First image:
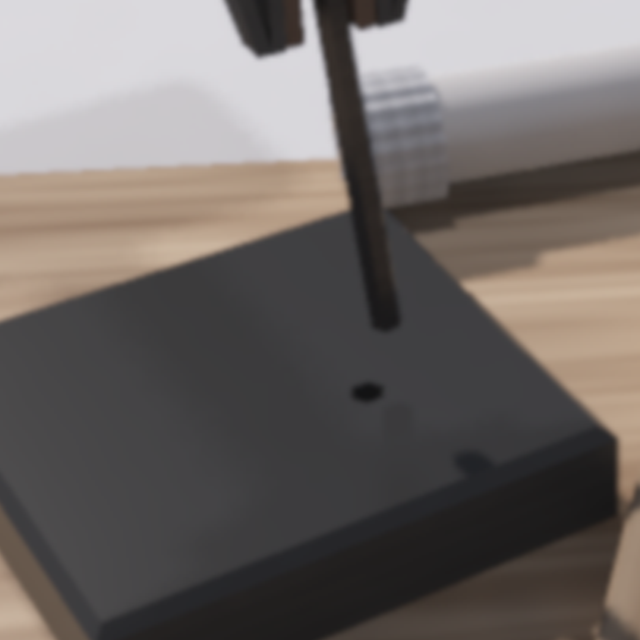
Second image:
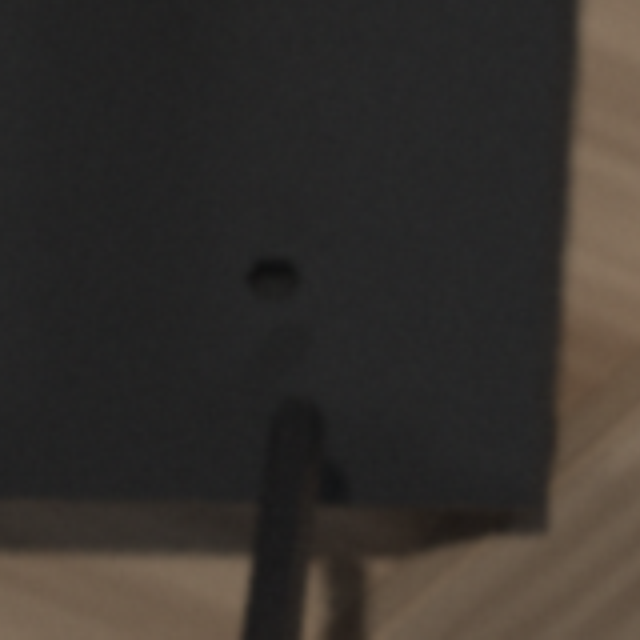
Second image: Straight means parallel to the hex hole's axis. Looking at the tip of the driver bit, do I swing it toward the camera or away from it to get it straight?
Away

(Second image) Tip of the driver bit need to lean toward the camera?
No

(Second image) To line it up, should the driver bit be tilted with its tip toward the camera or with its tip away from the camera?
Tilt it 4.3° with its tip away from the camera.

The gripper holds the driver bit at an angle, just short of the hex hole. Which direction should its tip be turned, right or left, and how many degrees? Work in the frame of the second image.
Left, 6.0 degrees

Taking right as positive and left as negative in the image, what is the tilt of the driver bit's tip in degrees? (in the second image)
6.0°

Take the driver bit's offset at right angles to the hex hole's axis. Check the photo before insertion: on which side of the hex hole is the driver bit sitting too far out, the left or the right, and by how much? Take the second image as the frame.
The right, 2 mm

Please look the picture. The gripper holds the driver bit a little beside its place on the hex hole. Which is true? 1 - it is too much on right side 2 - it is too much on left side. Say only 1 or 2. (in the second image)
1

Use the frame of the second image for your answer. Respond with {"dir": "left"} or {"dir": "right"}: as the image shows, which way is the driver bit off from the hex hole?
{"dir": "right"}

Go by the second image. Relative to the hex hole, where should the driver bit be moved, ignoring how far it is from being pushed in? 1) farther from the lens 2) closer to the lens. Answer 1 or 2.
2

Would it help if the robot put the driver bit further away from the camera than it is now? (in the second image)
No

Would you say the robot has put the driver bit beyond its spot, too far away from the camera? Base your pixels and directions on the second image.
Yes
